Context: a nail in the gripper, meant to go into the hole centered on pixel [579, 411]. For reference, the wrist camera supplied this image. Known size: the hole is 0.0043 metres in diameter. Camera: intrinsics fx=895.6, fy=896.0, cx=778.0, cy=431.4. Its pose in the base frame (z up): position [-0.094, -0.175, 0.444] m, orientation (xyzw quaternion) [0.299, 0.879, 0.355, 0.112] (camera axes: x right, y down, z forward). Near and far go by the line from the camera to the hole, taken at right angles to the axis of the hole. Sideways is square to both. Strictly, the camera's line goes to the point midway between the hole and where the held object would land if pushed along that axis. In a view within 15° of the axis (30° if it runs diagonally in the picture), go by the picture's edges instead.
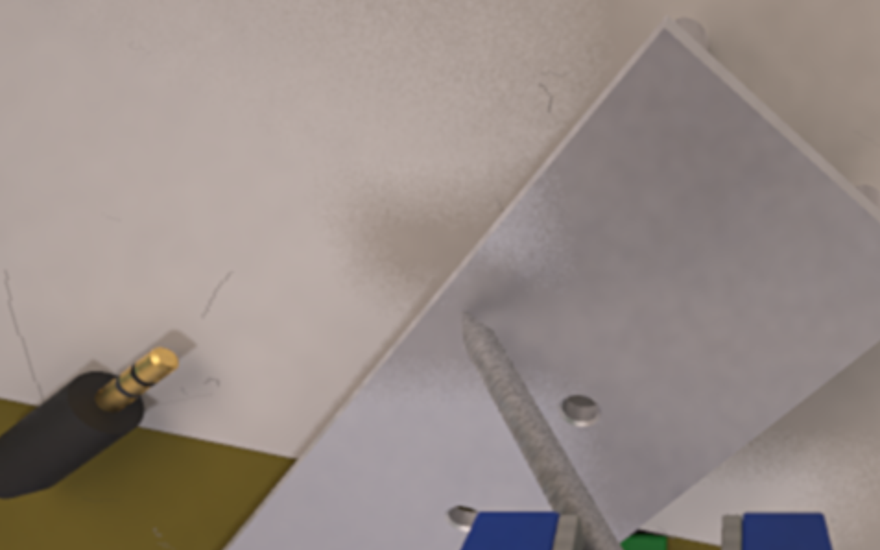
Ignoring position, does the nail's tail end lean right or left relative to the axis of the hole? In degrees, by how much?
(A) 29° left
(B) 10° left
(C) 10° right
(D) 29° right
D
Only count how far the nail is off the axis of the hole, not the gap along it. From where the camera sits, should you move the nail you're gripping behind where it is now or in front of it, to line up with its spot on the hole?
Behind
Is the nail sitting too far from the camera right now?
No
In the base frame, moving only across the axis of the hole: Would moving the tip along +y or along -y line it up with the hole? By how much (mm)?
+y, 17.7 mm
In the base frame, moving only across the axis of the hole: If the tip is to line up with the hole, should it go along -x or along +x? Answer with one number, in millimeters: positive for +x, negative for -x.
0.8
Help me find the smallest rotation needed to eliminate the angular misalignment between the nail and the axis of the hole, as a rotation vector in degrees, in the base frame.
[20, 23, 0]
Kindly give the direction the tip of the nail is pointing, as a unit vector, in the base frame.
[0.37, -0.34, -0.86]
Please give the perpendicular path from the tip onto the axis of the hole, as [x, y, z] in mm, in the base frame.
[0.8, 17.7, 0.0]
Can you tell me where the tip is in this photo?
x=464, y=313
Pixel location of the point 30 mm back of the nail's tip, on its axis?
x=569, y=499
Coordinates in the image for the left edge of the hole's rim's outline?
x=561, y=406
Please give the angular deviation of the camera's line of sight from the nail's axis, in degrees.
37°
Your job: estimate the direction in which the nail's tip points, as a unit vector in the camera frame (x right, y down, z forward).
[-0.52, -0.62, 0.59]
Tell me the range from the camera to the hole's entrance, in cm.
10.9 cm
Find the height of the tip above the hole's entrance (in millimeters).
0.3 mm
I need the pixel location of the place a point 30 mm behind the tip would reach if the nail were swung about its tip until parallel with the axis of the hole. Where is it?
x=378, y=527
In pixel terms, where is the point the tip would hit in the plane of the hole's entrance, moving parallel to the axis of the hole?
x=464, y=311
